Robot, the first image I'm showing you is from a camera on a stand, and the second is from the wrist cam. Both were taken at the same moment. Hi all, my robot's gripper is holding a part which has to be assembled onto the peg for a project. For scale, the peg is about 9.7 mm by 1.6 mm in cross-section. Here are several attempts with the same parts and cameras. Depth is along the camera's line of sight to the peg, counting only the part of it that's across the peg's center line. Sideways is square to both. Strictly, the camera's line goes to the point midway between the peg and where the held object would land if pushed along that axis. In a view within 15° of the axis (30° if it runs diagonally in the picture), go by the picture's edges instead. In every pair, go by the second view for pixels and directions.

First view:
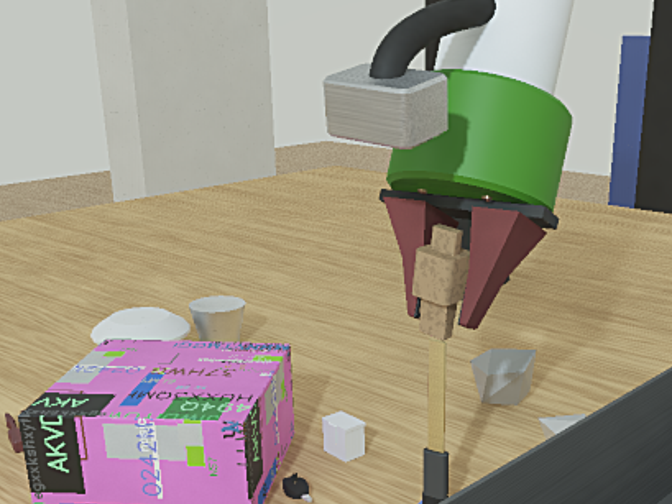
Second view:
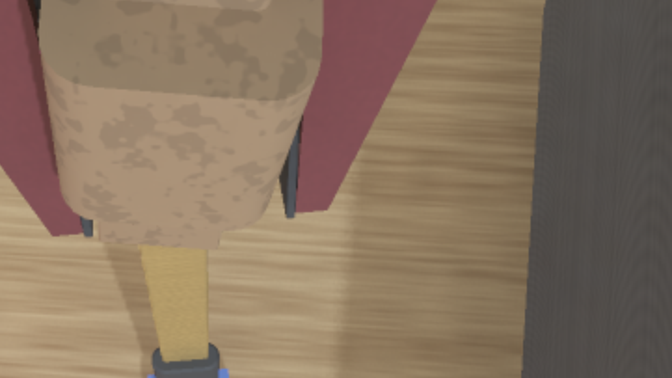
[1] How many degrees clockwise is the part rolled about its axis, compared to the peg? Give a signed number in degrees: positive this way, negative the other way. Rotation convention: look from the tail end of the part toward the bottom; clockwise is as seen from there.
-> +7
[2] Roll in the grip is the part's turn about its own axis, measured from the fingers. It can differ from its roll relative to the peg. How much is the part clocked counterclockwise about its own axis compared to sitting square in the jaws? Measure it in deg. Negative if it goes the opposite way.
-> -7
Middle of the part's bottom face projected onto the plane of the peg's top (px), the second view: (160, 229)

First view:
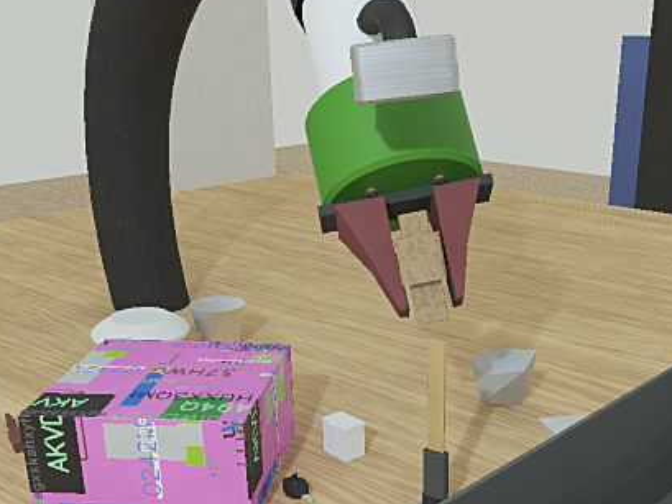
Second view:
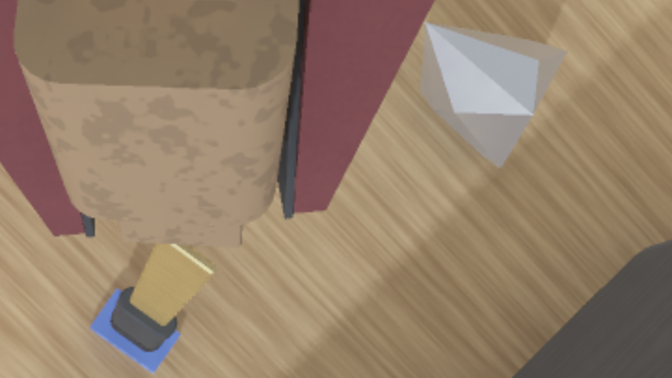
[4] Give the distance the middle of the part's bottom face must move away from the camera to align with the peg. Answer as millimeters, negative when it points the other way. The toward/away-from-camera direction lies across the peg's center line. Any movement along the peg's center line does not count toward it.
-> -0.7
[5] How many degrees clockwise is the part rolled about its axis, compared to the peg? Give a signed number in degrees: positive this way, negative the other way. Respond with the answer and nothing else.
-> -30
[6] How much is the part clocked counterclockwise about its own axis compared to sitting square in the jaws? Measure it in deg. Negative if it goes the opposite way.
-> -9
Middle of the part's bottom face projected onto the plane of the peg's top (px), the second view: (174, 235)

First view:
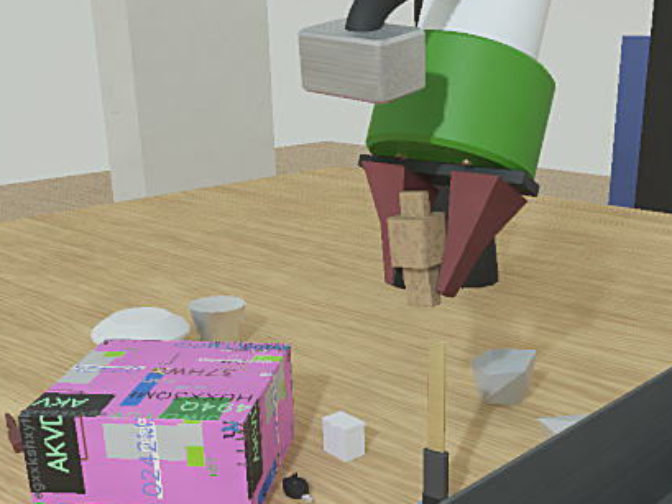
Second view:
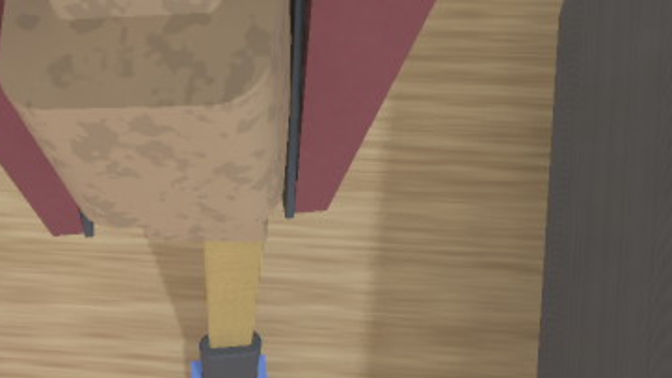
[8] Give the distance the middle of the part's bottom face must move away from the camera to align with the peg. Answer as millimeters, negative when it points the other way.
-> +6.6
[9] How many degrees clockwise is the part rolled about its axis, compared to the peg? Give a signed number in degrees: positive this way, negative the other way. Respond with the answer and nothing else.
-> +9
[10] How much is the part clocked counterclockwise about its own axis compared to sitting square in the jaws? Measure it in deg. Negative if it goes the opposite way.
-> -9
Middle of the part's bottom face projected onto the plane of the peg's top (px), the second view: (210, 271)
